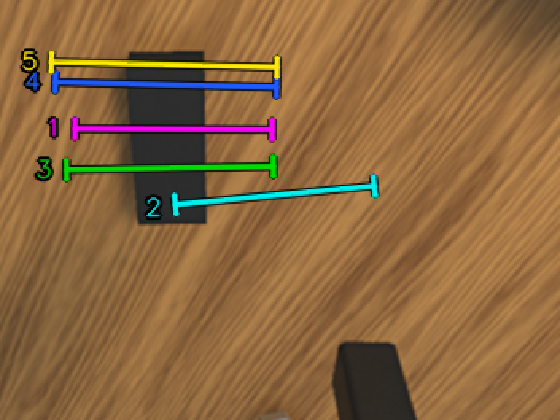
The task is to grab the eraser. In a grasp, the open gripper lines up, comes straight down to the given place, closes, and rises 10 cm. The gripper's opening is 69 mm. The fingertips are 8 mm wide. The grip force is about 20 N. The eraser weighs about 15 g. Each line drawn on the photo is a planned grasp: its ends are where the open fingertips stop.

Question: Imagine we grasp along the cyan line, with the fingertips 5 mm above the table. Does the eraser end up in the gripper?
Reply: No.
